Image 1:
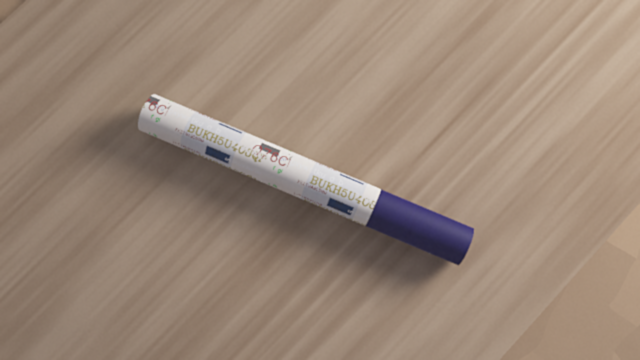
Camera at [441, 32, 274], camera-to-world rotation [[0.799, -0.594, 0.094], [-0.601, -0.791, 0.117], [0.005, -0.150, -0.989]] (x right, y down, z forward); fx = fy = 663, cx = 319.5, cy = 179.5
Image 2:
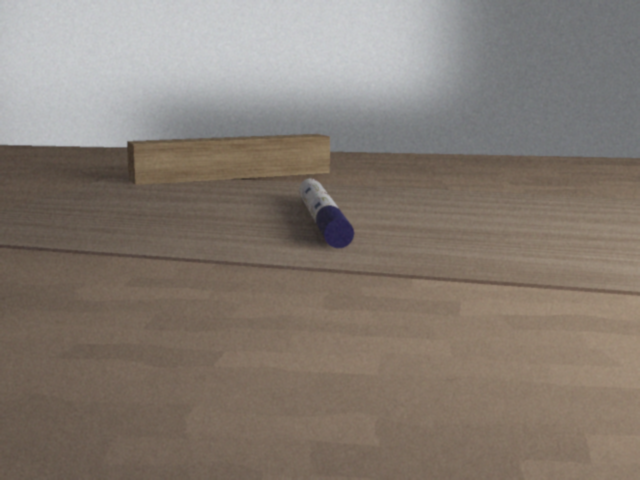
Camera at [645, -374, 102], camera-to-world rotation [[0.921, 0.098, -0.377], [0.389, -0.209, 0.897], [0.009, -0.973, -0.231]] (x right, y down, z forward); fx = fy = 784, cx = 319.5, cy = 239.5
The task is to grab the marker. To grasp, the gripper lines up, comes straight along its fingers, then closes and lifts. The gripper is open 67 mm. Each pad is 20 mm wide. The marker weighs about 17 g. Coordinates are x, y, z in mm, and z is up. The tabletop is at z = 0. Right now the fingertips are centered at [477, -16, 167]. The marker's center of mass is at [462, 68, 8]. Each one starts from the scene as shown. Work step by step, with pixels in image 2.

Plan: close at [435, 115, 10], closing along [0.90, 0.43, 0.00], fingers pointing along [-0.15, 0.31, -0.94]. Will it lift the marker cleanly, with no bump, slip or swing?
Open fingertips: [264, 191] and [361, 191]
Their height above the table: 10 mm
Way in: clear.
The fingers overlap it by 10 mm from their tips.
Width at the pads: 16 mm
Once gripped, the pads press on it about 10° from head-on.
Weight: about 17 g
Center of mass: [322, 208]
The pads can hold that.
Answer: Yes

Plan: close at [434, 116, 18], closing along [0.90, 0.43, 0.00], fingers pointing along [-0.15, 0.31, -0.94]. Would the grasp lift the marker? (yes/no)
Open fingertips: [263, 179] and [361, 179]
Their height above the table: 18 mm
Way in: clear.
The fingers overlap it by 2 mm from their tips.
They meet a corner or a slope.
That's too steep for friction to hold.
Answer: no

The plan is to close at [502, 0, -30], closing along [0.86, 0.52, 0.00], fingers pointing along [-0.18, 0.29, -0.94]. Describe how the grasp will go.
Open fingertips: [280, 308] and [403, 304]
Their height above the table: -30 mm
Way in: a finger hits the table at [426, 261].
Answer: A finger hits the table on the way in.
